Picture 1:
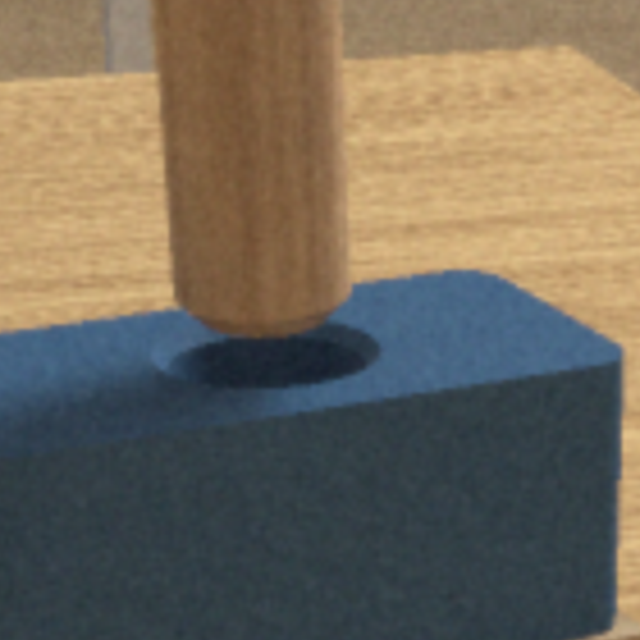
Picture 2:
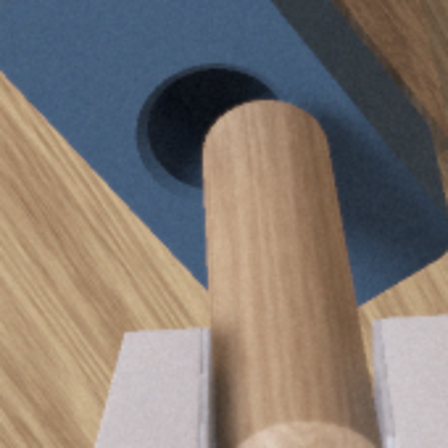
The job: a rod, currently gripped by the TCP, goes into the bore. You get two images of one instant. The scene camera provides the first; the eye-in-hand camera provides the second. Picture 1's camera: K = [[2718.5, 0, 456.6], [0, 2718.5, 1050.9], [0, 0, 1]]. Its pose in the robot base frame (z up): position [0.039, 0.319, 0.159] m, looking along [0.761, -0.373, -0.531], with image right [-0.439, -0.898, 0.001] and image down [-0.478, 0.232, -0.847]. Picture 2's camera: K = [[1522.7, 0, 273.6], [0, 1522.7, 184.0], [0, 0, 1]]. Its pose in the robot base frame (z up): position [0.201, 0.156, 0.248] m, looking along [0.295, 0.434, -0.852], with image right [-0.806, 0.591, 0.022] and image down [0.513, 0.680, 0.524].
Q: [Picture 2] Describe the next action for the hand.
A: Swing the rod's back end 2° left, pivoting on its tip. Move the rod 6 mm left and 1 mm away from the camera. Then guide it straight in.
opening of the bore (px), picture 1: (266, 351)
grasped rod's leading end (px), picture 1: (263, 314)
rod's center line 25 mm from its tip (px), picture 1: (247, 12)
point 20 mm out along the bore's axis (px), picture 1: (257, 119)
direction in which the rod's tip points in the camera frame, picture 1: [0.01, 0.83, 0.56]
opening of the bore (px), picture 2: (218, 136)
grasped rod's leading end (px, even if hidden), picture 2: (264, 147)
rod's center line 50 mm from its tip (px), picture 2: (295, 417)
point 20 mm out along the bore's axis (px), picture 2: (216, 224)
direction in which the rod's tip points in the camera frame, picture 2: [-0.06, -0.53, 0.85]
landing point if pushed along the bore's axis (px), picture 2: (263, 126)
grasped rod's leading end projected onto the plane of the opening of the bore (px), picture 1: (265, 372)

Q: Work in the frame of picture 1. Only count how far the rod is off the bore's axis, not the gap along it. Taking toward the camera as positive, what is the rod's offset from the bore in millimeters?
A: 6 mm
